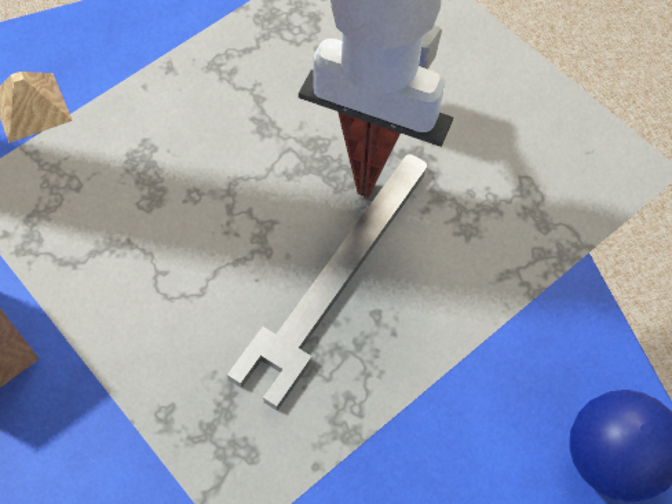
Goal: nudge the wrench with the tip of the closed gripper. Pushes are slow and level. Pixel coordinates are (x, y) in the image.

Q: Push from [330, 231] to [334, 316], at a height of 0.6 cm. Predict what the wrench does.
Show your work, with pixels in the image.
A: In the image, it goes mostly down.
The center of mass is at [332, 281].
The push's line passes through the center of mass.
Pushing down, through the center of mass, slides it with almost no turn.
Answer: It slides along with almost no turn.
